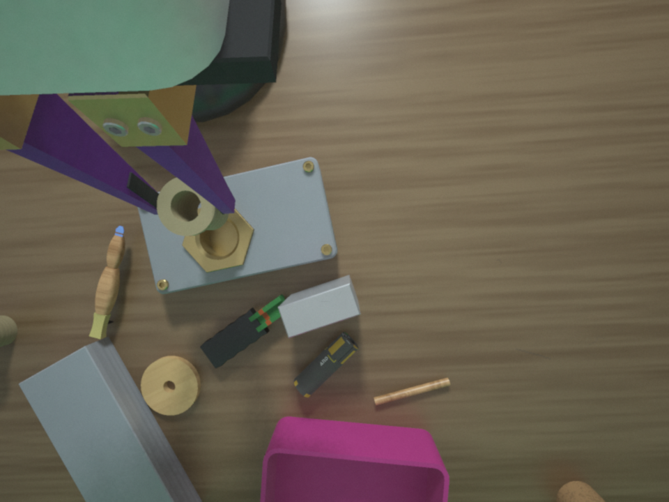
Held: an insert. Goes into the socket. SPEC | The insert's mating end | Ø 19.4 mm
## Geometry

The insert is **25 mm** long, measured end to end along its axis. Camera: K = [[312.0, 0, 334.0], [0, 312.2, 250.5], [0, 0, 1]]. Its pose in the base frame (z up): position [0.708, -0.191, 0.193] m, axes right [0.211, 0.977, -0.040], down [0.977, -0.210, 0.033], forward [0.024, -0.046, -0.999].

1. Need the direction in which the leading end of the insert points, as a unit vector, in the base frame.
[0.00, 0.00, -1.00]
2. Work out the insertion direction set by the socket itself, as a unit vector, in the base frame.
[0.00, 0.00, -1.00]
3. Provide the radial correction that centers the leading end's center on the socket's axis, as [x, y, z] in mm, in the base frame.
[12.4, -5.3, 0.0]
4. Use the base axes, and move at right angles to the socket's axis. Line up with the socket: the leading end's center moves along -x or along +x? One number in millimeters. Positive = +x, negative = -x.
+12.4
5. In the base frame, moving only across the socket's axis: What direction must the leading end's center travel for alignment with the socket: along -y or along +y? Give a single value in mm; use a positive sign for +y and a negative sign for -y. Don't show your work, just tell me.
-5.3
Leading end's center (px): [210, 211]
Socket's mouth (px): [217, 237]
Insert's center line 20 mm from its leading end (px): [191, 207]
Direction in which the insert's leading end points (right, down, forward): [0.04, -0.03, 1.00]
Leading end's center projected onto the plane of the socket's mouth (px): [221, 213]
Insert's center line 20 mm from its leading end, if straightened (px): [191, 207]
